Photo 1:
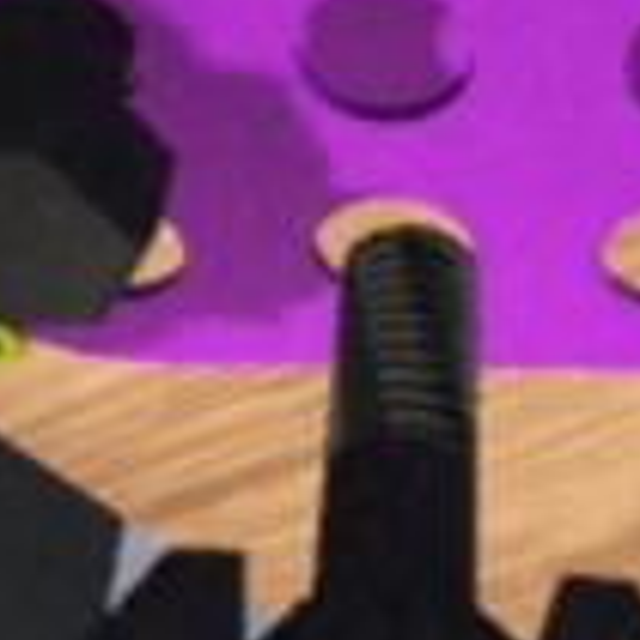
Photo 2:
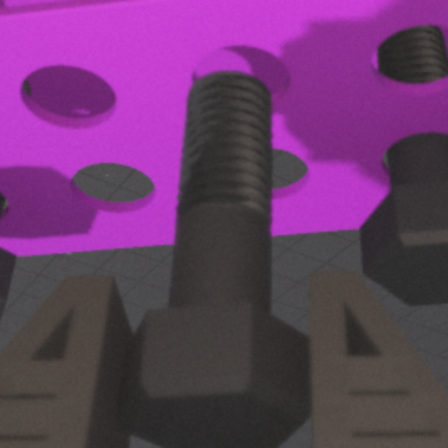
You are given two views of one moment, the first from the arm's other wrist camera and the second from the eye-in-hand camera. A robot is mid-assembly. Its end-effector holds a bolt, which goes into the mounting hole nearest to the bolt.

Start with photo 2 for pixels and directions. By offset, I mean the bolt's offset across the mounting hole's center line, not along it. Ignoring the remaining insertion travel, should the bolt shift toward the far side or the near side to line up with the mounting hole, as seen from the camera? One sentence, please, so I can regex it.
It should shift toward the near side.
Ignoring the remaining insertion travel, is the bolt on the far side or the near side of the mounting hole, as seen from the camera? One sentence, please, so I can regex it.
It is on the far side.
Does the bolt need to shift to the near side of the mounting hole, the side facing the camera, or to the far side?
near
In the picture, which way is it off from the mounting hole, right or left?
left
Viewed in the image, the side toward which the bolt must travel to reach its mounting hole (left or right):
Right
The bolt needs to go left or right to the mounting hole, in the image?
Right
